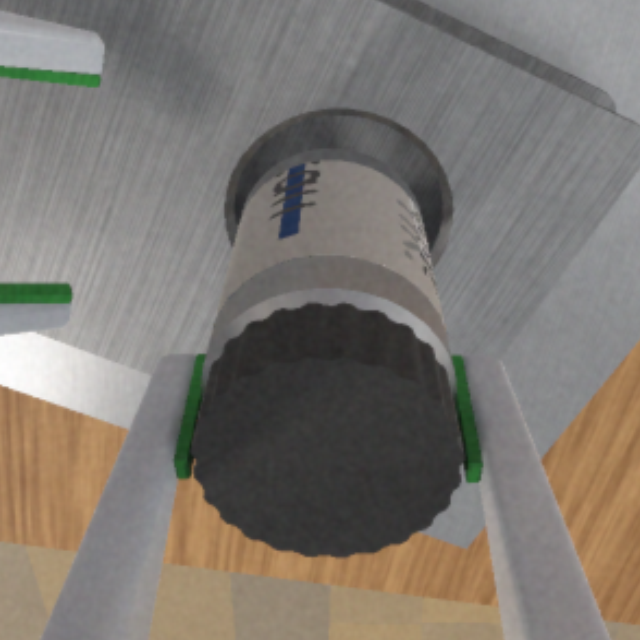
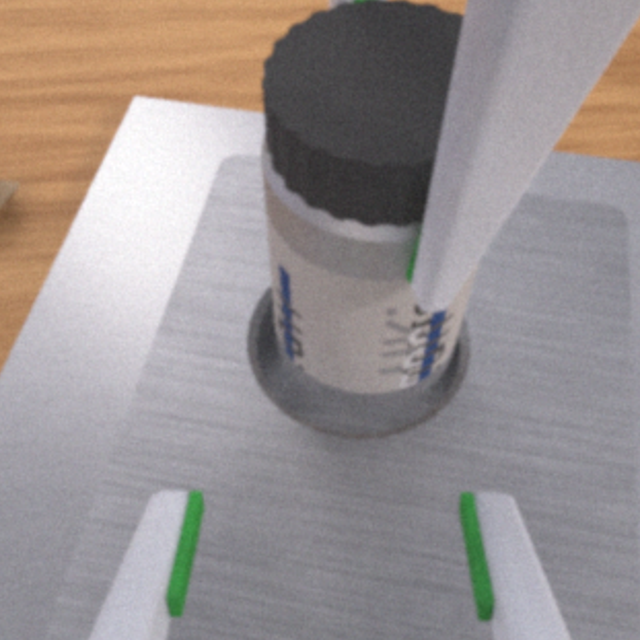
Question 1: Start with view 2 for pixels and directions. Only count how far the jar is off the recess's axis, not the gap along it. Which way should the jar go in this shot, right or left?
It should go left.

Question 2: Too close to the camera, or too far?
Too close.

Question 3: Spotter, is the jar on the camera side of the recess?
Yes
